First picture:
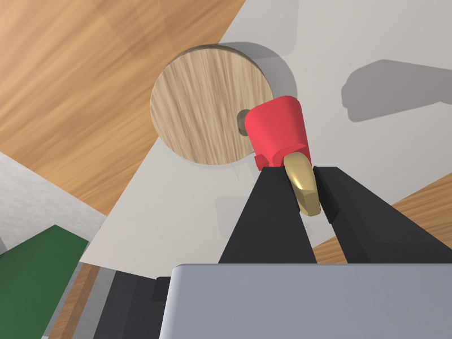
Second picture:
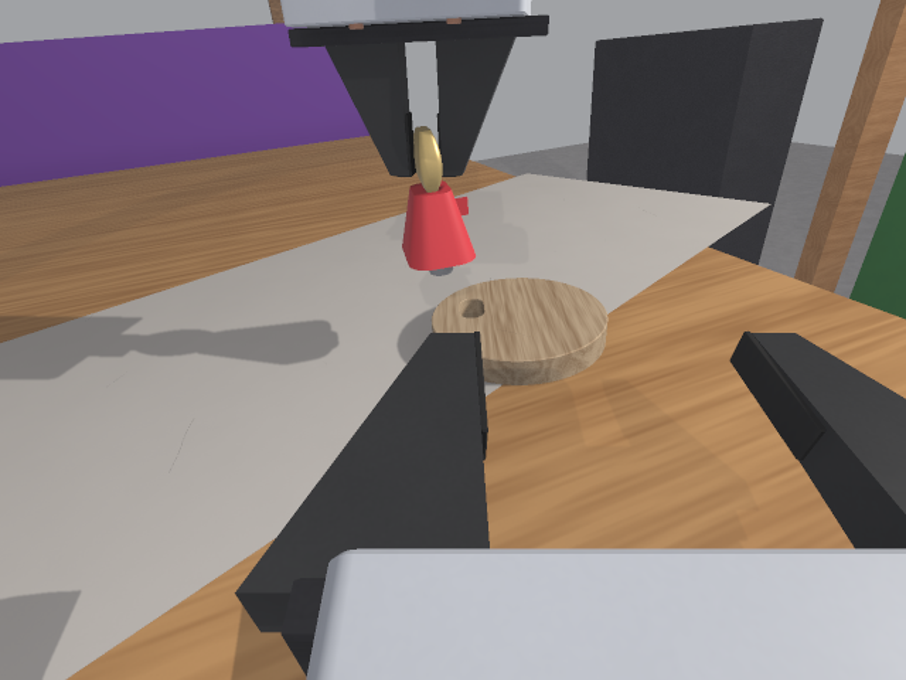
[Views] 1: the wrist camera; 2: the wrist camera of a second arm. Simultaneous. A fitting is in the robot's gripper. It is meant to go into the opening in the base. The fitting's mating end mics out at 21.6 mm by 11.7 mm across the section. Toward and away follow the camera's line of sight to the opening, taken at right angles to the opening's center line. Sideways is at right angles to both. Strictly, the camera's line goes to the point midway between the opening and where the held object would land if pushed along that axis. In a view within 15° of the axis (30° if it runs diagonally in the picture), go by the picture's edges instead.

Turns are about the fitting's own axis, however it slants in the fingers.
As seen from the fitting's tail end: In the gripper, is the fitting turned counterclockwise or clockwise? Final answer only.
counterclockwise

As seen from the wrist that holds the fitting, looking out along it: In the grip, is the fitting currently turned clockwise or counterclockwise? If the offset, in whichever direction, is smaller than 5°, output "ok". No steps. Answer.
counterclockwise

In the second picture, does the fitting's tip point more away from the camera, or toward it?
away

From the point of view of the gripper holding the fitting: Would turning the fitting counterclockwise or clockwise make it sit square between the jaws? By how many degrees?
clockwise, 22°

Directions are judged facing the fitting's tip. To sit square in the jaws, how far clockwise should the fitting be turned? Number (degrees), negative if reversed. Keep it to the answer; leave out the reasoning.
-22
